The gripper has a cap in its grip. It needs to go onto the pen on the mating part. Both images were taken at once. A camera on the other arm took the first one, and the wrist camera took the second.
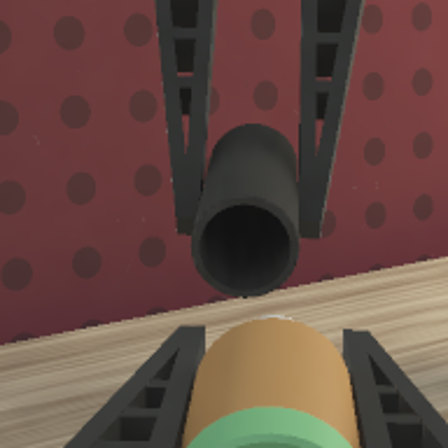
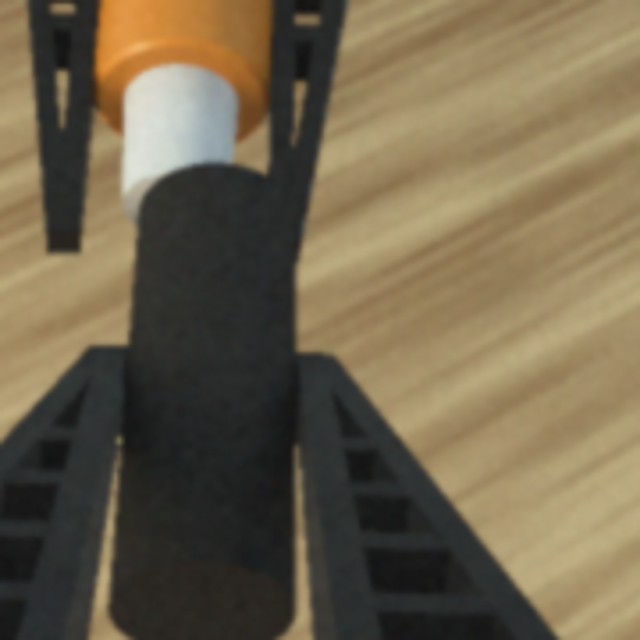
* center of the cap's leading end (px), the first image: (245, 248)
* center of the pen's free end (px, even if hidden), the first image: (274, 333)
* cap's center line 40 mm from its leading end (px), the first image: (253, 171)
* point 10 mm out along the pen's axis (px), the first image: (274, 313)
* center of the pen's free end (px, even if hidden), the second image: (171, 280)
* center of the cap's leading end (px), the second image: (217, 215)
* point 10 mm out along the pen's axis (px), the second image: (167, 364)
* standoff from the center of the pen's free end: 0.8 mm
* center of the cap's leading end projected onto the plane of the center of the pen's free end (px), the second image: (218, 208)
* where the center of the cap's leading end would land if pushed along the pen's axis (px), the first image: (244, 249)

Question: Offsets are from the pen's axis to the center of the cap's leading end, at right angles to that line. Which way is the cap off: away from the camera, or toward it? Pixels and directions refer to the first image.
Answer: toward

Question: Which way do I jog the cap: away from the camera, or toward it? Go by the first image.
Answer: away

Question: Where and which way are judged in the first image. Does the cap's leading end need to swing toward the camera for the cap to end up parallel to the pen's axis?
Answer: yes

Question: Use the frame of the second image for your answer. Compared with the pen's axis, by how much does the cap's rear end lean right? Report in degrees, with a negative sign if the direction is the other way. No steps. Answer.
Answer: 0
